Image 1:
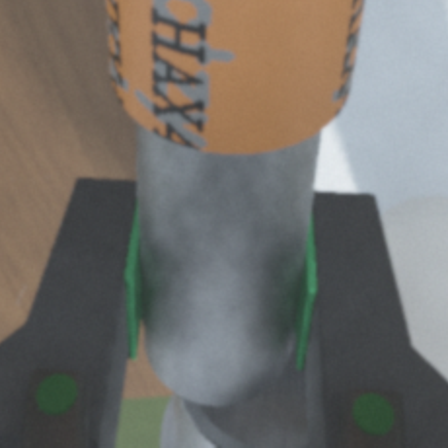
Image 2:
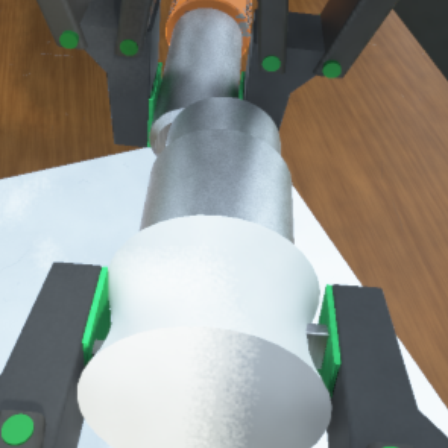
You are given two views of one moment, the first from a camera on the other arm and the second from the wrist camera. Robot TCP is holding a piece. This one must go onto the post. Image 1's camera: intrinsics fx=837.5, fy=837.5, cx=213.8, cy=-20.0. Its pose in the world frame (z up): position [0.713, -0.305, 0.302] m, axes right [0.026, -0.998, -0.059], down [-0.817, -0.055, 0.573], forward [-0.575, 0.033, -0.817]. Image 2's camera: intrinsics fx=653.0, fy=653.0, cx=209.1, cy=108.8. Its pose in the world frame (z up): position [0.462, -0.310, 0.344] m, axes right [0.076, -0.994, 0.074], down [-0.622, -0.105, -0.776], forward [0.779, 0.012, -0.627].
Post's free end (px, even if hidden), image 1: [217, 339]
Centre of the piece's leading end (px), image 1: [270, 370]
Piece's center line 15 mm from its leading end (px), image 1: [265, 428]
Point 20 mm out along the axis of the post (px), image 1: [214, 406]
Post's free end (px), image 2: [191, 147]
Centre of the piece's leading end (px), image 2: [223, 143]
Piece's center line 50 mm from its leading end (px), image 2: [212, 293]
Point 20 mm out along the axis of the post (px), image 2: [183, 201]
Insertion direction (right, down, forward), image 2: [0.08, -0.62, 0.78]
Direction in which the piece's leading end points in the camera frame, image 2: [0.06, -0.55, 0.83]
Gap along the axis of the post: 1.4 mm
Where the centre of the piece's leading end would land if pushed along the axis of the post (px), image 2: [224, 140]
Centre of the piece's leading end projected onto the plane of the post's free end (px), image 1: [271, 365]

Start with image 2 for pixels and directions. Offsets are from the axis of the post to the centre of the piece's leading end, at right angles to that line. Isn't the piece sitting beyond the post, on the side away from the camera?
No

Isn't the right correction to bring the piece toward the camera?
No

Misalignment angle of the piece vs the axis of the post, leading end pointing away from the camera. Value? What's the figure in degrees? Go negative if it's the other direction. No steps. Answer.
+5

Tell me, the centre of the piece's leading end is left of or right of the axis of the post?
Right

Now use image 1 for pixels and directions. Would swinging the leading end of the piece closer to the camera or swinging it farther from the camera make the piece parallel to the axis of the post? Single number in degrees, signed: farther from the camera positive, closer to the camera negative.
-5

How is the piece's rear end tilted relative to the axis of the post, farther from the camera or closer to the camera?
Closer
